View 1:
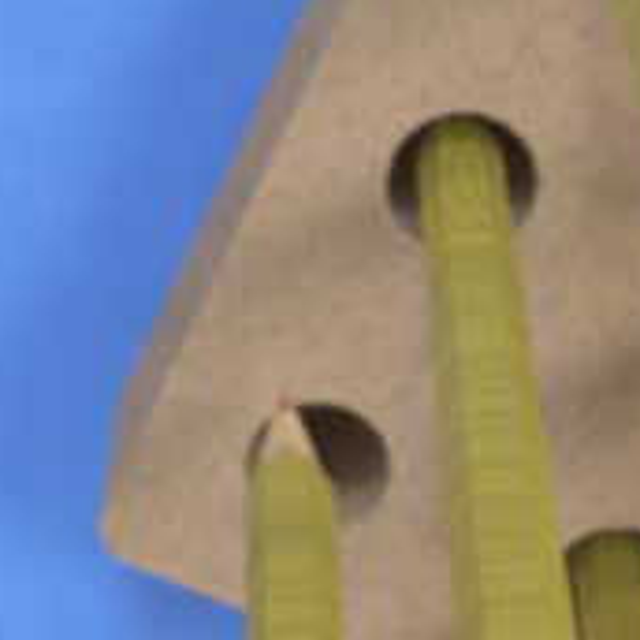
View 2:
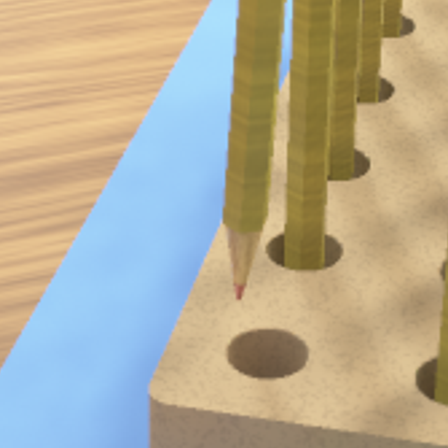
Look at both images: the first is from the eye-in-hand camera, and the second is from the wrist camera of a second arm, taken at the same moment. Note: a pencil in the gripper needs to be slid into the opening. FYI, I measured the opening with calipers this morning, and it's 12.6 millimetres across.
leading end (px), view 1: (284, 399)
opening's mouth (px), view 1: (317, 469)
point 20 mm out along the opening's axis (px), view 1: (316, 581)
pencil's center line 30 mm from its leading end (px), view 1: (293, 593)
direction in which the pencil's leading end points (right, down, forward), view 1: [-0.04, -0.44, 0.90]
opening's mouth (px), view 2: (267, 352)
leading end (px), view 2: (238, 299)
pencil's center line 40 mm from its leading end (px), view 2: (256, 77)
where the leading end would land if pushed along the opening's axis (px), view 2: (238, 321)
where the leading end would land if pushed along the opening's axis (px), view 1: (285, 378)
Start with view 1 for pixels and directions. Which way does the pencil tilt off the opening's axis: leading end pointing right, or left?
left
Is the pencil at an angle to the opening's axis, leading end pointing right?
no
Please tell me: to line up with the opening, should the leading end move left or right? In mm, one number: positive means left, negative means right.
-3
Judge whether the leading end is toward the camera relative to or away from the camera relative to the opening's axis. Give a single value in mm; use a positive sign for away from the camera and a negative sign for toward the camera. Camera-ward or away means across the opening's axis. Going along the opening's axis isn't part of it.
-9
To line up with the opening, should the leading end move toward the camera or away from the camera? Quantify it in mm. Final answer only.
away, 9 mm
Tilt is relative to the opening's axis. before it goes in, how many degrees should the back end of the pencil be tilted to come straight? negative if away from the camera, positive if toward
+3°
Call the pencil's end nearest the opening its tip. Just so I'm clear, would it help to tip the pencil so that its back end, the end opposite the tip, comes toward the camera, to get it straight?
Yes
